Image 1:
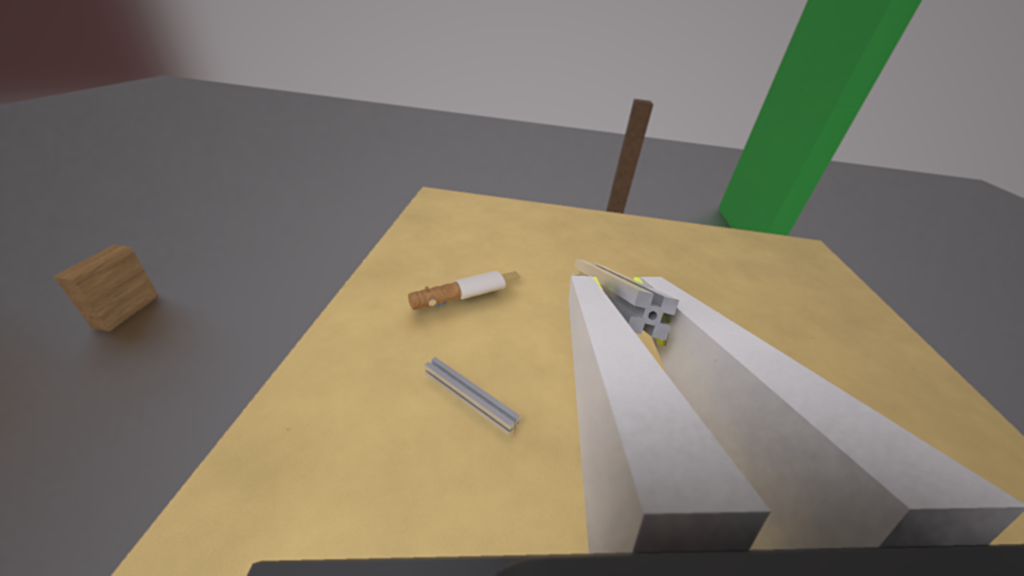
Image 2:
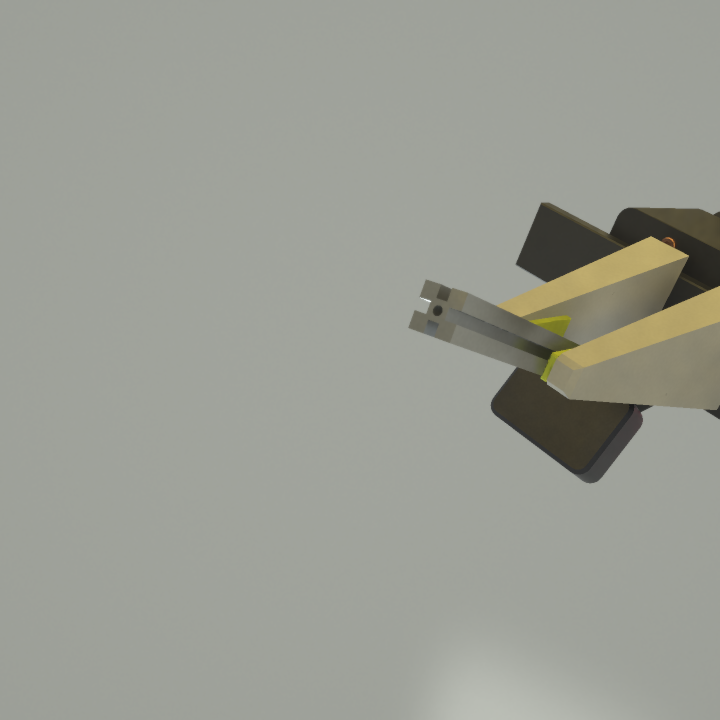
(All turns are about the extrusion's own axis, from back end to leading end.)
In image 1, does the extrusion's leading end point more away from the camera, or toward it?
away
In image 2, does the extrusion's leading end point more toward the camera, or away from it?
toward
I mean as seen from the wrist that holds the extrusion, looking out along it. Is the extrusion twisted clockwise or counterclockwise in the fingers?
clockwise
